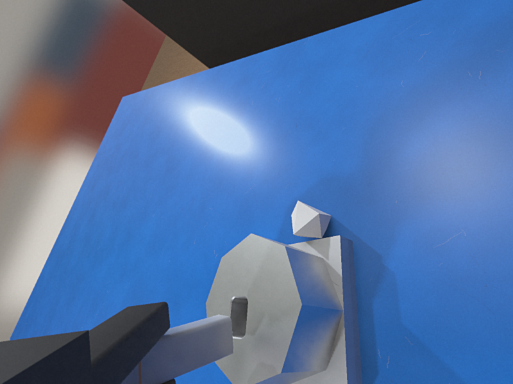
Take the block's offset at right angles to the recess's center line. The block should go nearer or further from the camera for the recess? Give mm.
Further, 6.2 mm.

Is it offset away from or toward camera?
Toward

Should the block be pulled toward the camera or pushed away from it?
pushed

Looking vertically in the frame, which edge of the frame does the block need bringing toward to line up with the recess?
The top edge

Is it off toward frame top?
No

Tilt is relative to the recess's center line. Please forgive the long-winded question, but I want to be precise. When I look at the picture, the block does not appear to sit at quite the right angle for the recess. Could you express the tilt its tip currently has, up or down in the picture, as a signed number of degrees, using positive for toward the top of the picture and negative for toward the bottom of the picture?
+16°

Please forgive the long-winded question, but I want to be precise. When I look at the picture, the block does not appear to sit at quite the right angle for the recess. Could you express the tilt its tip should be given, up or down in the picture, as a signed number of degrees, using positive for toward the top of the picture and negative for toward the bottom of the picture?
-16°
